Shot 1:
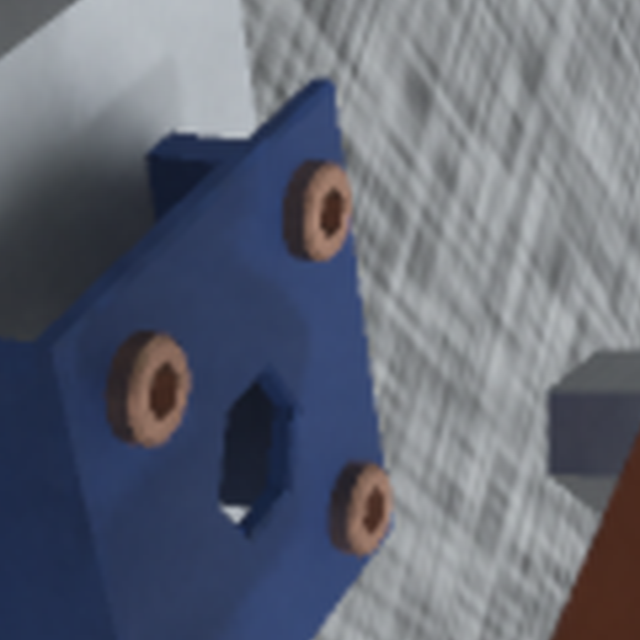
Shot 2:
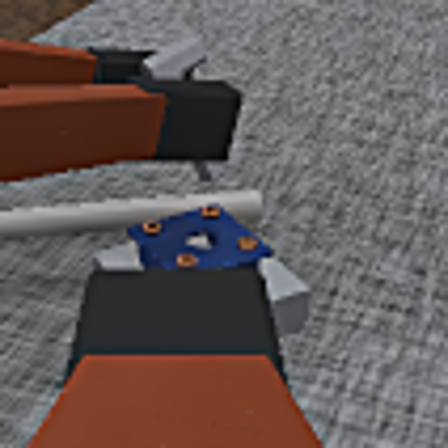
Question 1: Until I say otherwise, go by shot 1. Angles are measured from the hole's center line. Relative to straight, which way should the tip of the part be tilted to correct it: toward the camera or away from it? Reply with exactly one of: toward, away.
toward
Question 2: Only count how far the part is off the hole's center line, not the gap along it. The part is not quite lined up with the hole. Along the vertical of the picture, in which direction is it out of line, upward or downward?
Upward
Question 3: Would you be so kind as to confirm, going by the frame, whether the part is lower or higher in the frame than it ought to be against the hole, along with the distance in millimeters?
Higher, 4 mm
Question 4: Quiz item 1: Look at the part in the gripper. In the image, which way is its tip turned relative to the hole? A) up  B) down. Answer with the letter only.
B
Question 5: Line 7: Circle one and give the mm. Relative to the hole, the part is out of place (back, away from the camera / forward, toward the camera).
Back, away from the camera, 3 mm
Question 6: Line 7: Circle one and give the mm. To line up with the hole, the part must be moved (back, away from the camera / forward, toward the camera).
Forward, toward the camera, 3 mm
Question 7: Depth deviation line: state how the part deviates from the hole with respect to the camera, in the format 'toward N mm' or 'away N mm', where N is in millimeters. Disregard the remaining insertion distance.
away 3 mm
